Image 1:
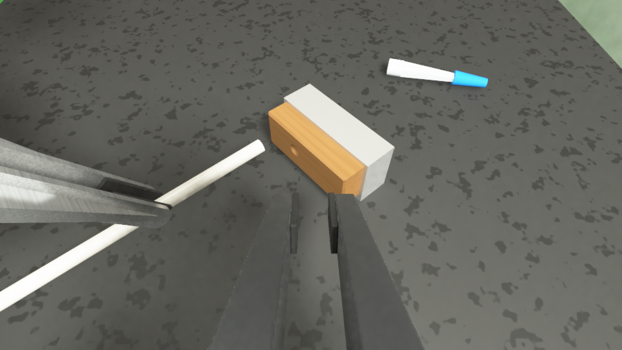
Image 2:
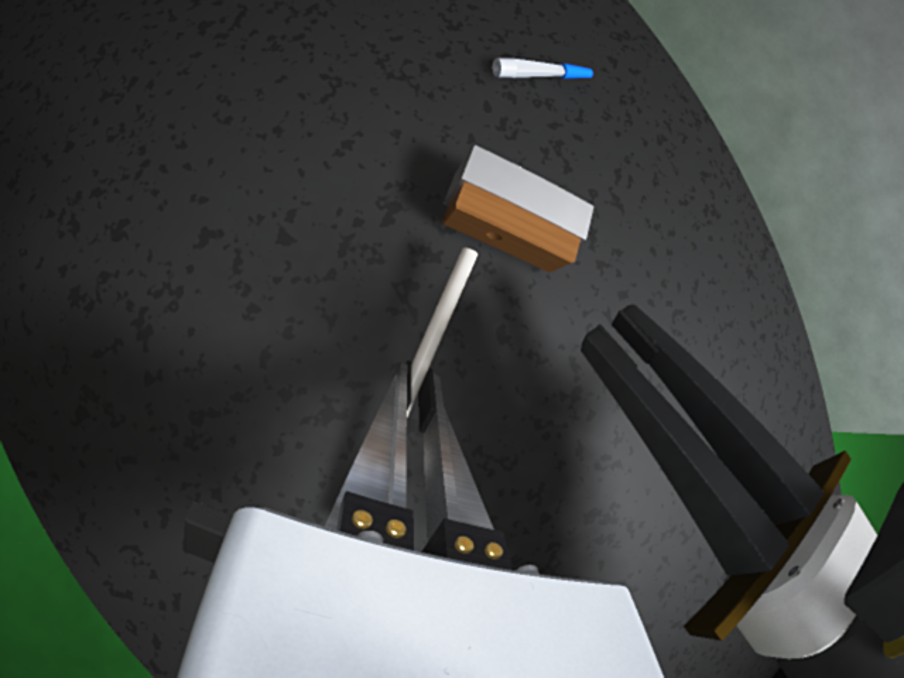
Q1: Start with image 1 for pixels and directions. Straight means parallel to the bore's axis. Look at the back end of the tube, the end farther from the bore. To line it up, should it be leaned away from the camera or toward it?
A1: Toward it

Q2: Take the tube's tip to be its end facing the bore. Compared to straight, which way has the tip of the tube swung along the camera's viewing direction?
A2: Toward the camera

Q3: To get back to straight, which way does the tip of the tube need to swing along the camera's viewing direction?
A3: Away from the camera

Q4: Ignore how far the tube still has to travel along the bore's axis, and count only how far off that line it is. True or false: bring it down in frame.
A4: True

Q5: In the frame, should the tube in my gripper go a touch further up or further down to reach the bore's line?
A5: down
